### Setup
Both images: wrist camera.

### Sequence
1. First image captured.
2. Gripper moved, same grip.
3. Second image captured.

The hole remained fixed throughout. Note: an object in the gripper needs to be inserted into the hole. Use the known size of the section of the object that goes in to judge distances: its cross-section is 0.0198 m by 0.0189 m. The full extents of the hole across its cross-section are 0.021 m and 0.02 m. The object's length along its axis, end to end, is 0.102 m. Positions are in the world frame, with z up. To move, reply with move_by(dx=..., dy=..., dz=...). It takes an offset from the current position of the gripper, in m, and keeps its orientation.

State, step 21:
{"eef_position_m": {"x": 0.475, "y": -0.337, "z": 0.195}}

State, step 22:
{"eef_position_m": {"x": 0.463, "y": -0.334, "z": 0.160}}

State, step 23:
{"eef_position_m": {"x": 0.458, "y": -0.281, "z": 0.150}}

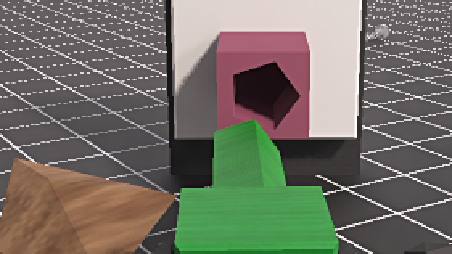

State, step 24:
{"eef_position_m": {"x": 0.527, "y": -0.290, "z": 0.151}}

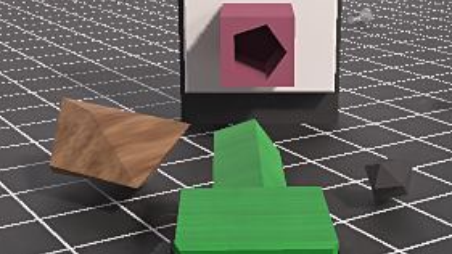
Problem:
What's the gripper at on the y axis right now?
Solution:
-0.290
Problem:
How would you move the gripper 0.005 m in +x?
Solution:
move_by(dx=0.005, dy=0.000, dz=0.000)
